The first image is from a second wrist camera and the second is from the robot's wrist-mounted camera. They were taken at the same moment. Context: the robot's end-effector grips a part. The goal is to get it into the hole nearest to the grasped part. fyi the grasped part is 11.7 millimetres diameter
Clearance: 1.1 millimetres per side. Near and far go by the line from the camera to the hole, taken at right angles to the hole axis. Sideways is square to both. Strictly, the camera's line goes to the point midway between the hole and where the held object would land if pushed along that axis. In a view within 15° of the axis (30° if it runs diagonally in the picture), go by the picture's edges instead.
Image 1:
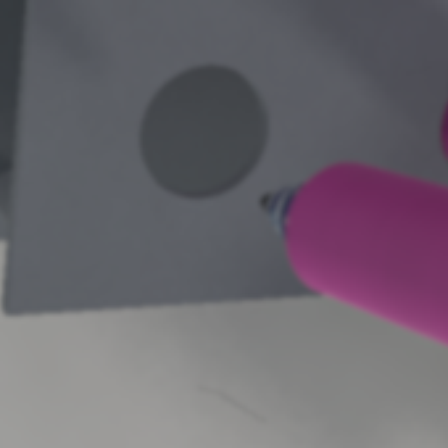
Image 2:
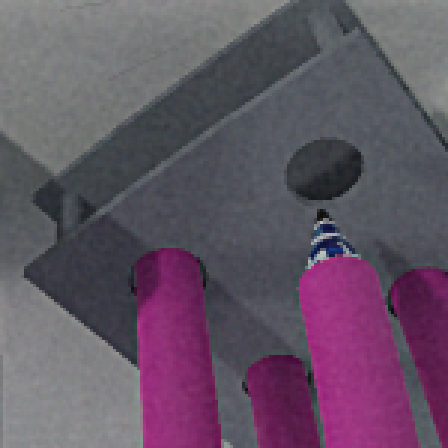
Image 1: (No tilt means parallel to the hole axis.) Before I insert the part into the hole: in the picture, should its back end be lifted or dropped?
Dropped
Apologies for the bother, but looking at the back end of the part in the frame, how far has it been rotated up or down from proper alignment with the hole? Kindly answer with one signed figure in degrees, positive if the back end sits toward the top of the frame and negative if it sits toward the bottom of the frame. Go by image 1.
+5.9°
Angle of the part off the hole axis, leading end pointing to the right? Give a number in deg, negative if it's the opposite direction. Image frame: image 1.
-6.1
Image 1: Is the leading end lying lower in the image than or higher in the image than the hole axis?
Lower
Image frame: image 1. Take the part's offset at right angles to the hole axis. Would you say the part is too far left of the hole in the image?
No
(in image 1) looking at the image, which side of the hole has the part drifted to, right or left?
right
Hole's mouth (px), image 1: [205, 131]
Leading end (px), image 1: [265, 201]
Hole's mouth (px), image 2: [326, 174]
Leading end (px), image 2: [320, 211]
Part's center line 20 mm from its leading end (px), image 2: [343, 308]
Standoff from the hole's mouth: 14 mm
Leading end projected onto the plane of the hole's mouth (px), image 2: [305, 166]
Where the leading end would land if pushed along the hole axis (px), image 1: [218, 165]
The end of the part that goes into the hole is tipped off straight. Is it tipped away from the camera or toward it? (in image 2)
toward
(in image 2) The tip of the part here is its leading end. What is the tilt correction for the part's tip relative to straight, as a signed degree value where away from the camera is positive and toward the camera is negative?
+7.9°
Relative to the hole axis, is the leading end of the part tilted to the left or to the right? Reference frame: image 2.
Right
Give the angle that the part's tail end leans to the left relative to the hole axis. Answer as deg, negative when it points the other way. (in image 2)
3.3
